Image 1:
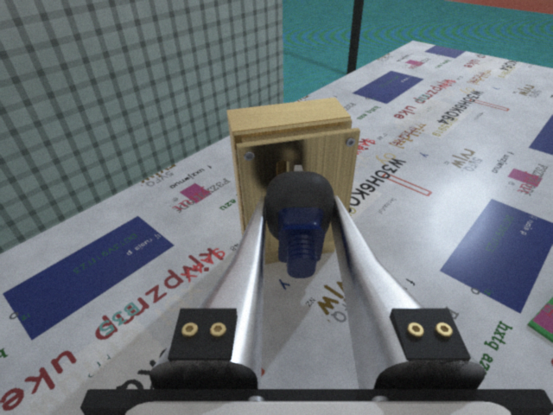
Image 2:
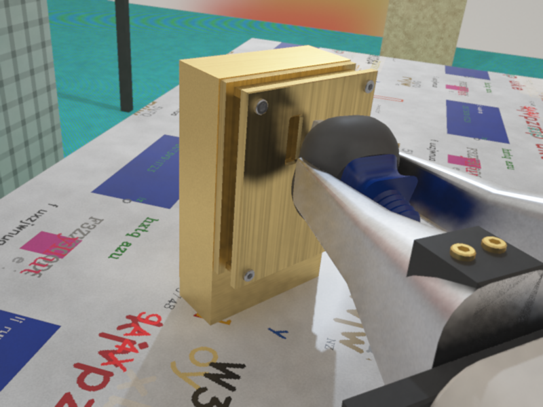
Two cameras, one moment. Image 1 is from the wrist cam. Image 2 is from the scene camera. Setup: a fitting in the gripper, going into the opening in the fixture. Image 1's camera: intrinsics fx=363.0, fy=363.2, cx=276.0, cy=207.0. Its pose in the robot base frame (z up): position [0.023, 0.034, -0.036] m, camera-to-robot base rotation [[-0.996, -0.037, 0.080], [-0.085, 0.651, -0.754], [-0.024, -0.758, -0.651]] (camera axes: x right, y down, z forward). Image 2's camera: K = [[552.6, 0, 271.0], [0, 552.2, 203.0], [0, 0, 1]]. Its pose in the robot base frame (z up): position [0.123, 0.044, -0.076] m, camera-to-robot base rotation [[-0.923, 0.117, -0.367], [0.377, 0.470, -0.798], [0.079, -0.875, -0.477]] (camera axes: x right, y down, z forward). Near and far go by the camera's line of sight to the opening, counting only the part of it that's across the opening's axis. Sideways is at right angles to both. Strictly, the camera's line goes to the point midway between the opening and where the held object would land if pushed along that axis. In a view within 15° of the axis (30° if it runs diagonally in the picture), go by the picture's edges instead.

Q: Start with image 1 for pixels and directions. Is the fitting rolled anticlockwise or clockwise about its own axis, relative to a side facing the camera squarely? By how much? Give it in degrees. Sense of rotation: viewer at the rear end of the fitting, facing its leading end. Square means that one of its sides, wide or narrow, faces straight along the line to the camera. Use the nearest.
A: clockwise, 4.4°
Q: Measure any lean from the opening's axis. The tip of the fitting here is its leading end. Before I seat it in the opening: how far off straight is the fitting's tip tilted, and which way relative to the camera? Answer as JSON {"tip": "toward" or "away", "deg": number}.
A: {"tip": "toward", "deg": 8.2}
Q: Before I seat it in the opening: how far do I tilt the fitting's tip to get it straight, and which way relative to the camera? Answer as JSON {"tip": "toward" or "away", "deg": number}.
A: {"tip": "away", "deg": 8.2}
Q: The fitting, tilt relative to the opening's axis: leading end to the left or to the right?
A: right
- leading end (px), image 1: x=297, y=174
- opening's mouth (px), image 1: x=282, y=175
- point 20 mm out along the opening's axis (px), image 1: x=291, y=198
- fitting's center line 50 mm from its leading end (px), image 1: x=301, y=255
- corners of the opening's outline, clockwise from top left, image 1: x=277, y=162, x=287, y=161, x=287, y=188, x=278, y=189
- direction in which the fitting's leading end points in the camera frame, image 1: [0.00, -0.80, 0.60]
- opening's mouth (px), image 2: x=293, y=140
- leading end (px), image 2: x=312, y=136
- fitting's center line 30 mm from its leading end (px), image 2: x=354, y=185
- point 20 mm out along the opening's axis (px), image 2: x=331, y=159
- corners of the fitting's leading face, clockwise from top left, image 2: x=313, y=120, x=321, y=119, x=312, y=151, x=304, y=152
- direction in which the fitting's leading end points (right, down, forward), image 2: [-0.42, -0.64, 0.64]
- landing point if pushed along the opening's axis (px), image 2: x=309, y=134
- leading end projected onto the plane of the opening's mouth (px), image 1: x=296, y=172
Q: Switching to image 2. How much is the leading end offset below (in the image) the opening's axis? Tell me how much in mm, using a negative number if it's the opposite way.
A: -4.5
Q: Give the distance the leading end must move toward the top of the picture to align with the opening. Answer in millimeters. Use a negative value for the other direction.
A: -4.5
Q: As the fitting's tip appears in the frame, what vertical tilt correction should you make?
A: Tip tilted down
